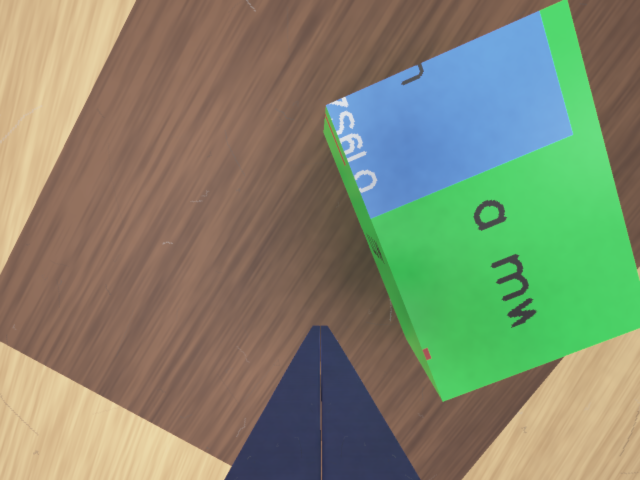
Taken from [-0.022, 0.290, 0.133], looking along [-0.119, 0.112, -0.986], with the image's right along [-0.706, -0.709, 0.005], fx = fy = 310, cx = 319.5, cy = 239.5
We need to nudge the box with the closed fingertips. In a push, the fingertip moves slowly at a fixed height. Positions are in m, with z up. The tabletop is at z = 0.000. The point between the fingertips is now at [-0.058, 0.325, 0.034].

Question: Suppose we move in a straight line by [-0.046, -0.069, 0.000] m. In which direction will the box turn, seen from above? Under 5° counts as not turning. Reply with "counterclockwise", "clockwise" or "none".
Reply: counterclockwise

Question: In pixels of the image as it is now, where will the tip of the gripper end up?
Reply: [564, 293]
